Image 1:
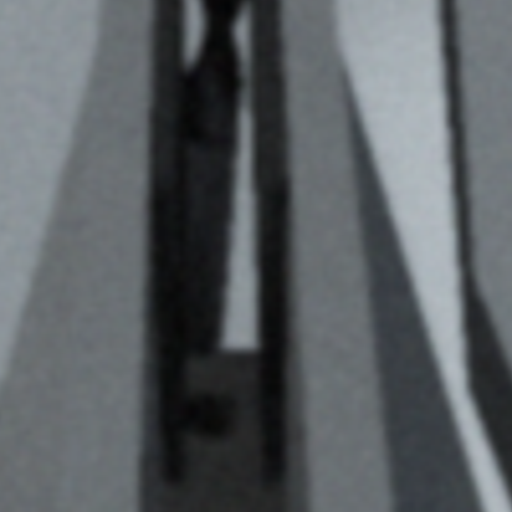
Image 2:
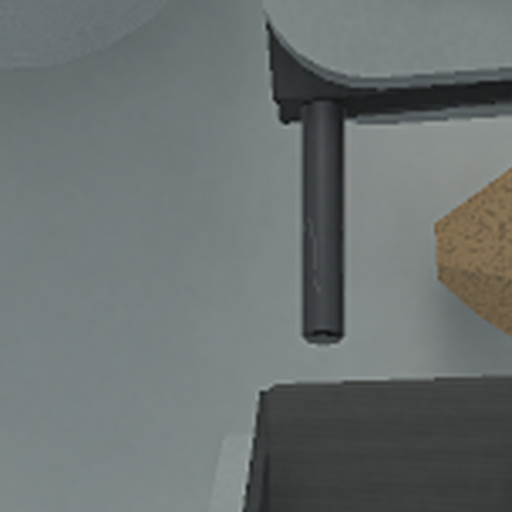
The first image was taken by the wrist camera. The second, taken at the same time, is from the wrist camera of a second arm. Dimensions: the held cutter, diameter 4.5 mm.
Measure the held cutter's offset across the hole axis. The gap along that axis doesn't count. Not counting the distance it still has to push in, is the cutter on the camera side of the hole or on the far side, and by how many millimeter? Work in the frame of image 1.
On the far side, 2.8 mm.
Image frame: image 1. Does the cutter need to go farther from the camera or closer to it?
Closer to the camera, by 2.8 mm.
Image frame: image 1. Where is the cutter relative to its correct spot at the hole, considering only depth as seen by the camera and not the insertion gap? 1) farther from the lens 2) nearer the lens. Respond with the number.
1
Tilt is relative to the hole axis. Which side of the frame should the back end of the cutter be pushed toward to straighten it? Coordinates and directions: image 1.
Left
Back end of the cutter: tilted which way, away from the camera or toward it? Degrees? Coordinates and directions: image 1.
Toward the camera, 1.6°
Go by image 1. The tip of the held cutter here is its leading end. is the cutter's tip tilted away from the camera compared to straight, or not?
yes
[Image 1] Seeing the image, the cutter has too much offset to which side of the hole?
The left
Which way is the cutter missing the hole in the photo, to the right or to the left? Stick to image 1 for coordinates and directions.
It's missing it to the left.
